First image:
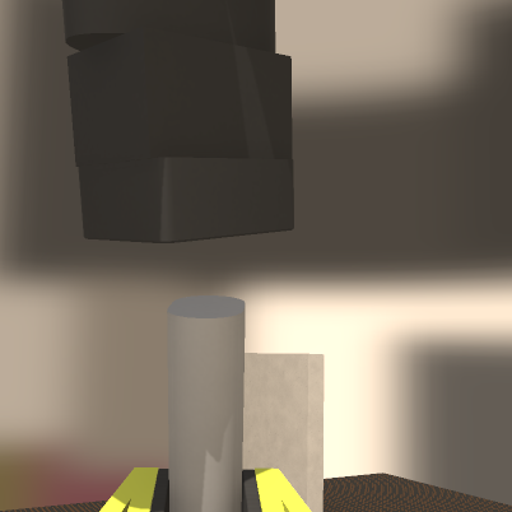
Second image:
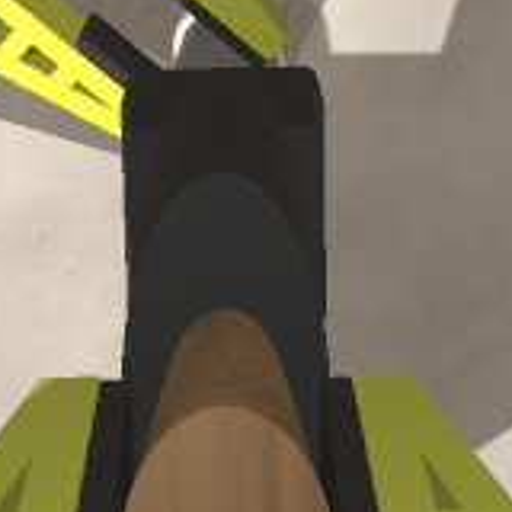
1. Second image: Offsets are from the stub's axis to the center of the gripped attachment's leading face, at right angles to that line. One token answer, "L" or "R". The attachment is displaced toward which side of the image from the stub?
R
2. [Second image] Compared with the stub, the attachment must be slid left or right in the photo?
Left
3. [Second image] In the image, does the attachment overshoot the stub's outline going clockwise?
Yes.
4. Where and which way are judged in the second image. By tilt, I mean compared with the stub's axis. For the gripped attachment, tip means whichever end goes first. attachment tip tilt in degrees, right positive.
-3
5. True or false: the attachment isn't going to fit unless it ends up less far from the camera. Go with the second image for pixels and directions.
False
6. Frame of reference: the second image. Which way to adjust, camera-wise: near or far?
Far.
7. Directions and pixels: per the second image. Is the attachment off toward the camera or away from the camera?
toward the camera
